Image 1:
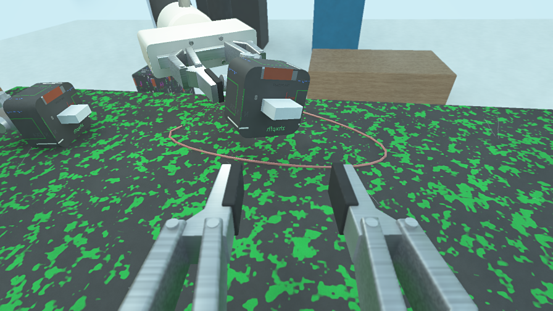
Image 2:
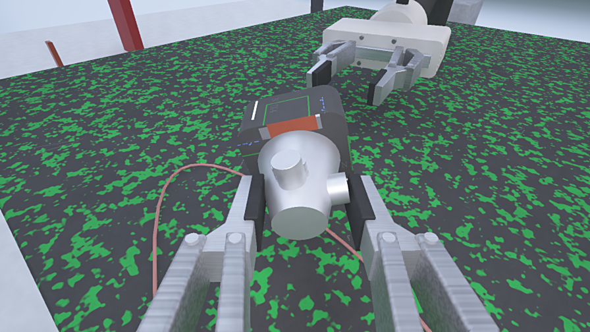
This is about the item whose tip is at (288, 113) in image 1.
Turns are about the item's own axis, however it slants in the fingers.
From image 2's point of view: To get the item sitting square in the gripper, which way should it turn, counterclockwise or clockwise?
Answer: clockwise
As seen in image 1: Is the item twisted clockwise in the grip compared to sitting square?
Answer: yes
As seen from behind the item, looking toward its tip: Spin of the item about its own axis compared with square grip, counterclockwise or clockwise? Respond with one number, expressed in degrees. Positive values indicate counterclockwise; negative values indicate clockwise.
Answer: 14
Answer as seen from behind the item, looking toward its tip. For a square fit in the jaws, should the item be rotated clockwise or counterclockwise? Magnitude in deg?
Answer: 14° clockwise
